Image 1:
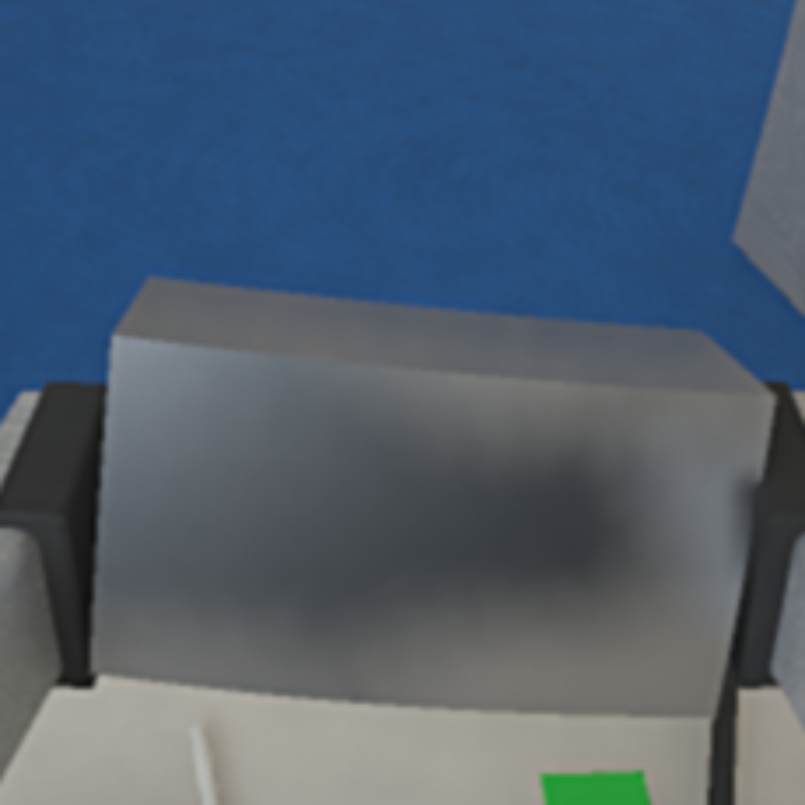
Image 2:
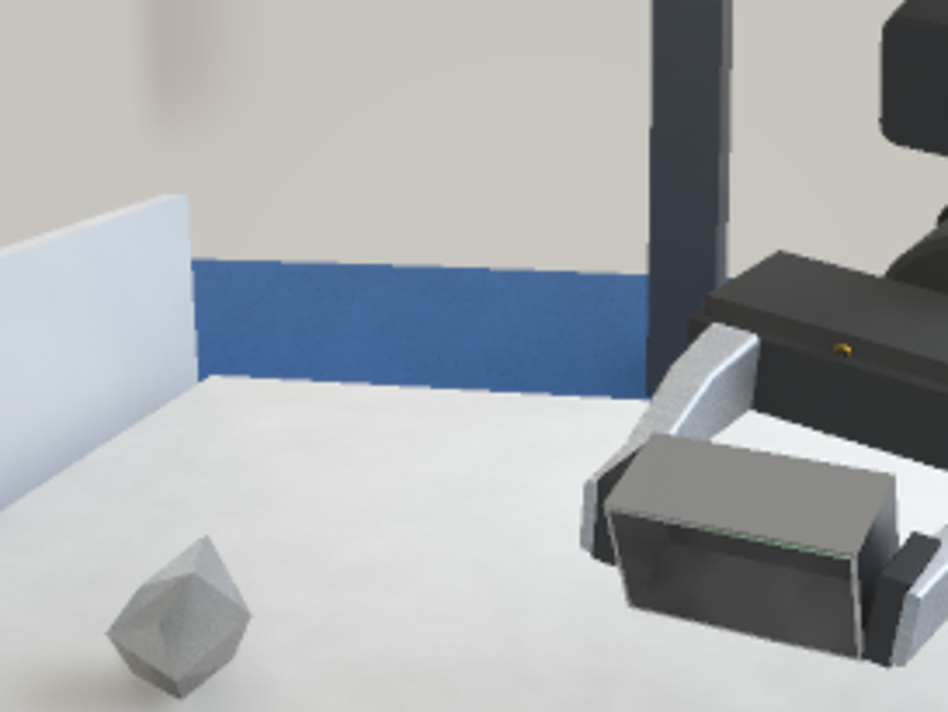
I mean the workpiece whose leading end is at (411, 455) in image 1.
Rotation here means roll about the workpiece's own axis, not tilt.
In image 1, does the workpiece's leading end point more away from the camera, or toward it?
Away
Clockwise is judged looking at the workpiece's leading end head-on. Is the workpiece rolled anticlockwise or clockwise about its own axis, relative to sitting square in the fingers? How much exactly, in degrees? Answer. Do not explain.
Anticlockwise, 7 deg
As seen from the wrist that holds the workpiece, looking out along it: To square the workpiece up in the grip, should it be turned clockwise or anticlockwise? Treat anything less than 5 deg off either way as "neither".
Anticlockwise
